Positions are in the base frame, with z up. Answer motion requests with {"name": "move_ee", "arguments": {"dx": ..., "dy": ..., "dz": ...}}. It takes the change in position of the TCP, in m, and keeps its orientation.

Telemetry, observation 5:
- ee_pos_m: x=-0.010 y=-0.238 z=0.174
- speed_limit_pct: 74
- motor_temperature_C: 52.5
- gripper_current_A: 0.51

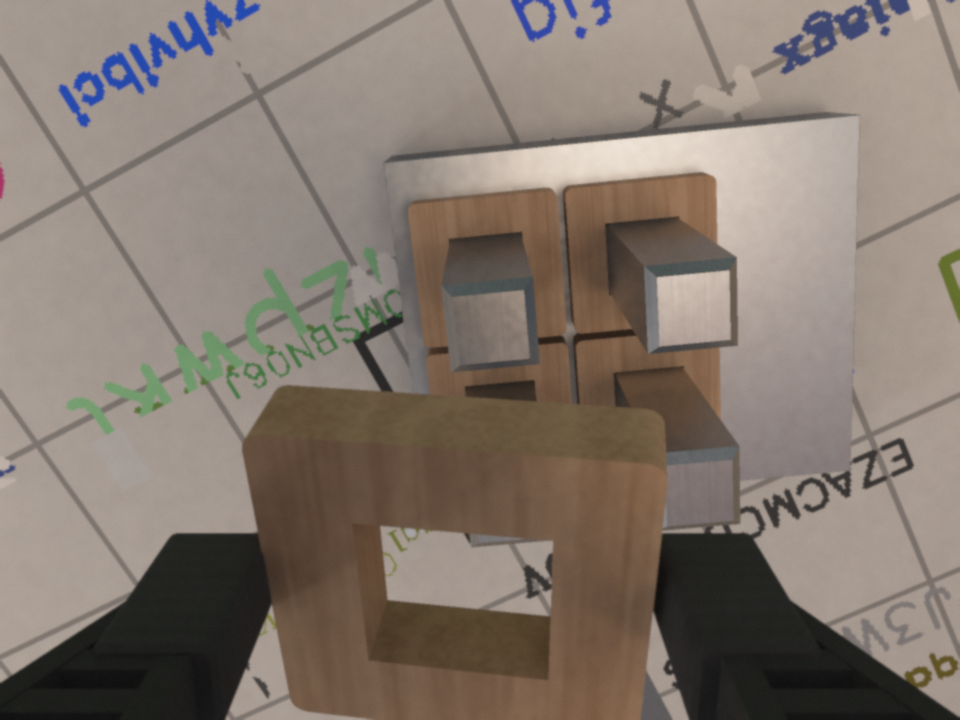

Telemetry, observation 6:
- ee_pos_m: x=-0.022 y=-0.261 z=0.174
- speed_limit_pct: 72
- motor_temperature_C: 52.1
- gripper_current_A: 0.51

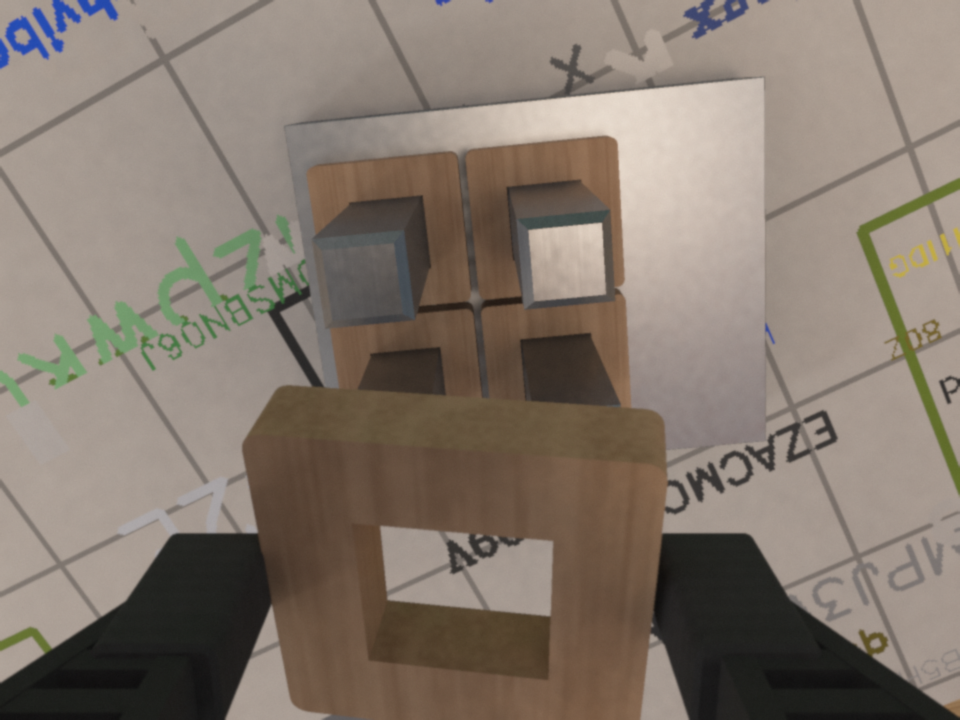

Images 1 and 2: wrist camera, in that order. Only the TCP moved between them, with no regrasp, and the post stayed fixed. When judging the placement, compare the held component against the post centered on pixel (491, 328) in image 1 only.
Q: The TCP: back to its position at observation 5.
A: {"name": "move_ee", "arguments": {"dx": 0.012, "dy": 0.023, "dz": 0.000}}
